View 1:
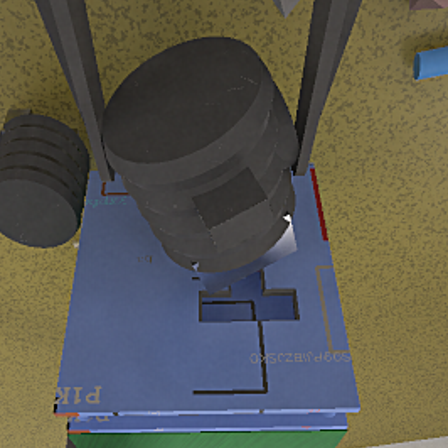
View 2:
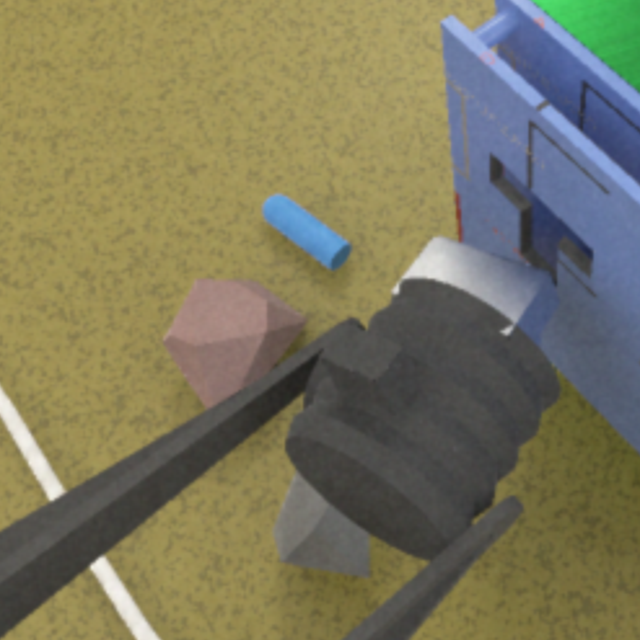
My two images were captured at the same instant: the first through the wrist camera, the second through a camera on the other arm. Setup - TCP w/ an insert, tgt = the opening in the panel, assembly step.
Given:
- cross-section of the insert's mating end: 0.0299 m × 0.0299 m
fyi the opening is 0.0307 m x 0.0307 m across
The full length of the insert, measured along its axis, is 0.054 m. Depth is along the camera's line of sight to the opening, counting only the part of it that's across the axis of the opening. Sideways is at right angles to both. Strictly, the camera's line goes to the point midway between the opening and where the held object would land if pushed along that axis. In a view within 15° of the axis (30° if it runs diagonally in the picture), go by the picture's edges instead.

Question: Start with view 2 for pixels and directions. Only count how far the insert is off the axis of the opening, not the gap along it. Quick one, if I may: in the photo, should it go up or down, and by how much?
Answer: Up, 6 mm
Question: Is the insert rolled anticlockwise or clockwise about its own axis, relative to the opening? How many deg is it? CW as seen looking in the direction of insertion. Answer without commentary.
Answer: 19° anticlockwise
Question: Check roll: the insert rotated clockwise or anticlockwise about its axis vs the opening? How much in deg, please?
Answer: 19° anticlockwise
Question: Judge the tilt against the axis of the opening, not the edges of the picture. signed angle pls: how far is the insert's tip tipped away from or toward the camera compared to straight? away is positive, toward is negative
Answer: +10°
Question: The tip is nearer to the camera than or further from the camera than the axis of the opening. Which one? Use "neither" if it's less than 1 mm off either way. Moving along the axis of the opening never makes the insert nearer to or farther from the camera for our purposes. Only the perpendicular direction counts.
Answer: Further
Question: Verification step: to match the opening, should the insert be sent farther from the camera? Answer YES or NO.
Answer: NO
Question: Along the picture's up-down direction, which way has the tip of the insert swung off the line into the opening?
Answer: Upward
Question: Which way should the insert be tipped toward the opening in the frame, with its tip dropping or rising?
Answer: dropping
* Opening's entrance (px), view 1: (246,281)
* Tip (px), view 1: (235,242)
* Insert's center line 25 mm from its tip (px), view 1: (213,187)
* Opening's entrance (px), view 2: (538,237)
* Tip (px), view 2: (509,294)
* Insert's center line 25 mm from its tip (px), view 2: (446,384)
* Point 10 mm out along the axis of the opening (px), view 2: (504,264)
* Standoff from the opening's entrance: 12 mm
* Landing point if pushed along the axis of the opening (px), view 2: (549,262)
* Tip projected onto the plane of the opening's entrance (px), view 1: (234,266)
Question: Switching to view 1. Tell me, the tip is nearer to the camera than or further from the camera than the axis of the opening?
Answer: Further
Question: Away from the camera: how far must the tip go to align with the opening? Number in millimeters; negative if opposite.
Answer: -6
